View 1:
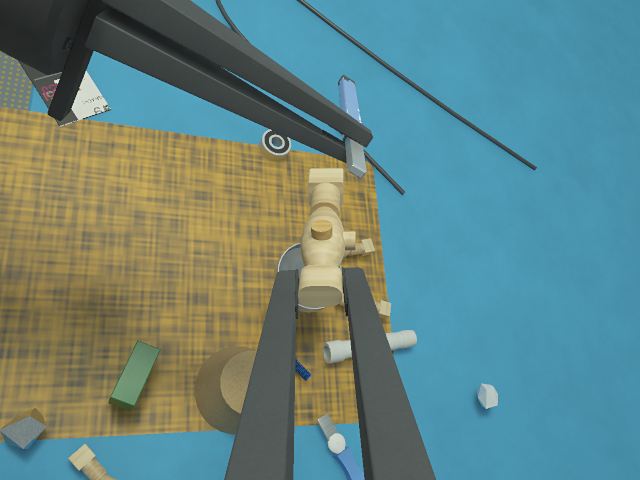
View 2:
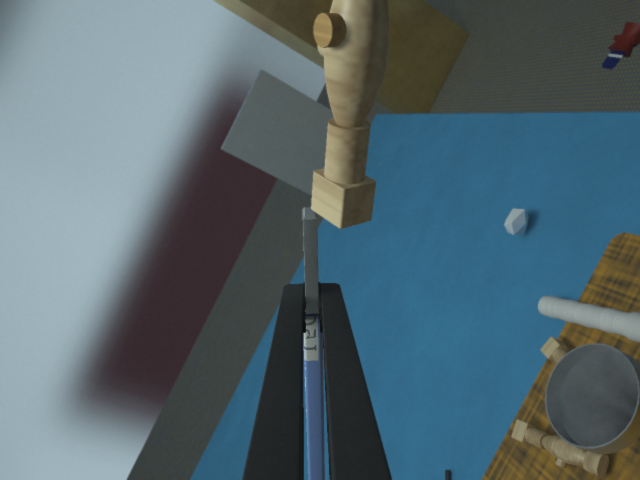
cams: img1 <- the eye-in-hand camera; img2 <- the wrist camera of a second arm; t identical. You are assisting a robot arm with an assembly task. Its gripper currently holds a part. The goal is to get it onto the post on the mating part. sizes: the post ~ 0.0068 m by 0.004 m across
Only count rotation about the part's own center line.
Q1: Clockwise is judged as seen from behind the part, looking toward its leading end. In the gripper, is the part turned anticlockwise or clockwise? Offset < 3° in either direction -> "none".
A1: none

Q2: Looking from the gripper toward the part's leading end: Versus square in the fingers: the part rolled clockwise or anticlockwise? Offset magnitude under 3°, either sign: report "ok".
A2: ok

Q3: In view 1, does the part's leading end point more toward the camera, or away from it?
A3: away
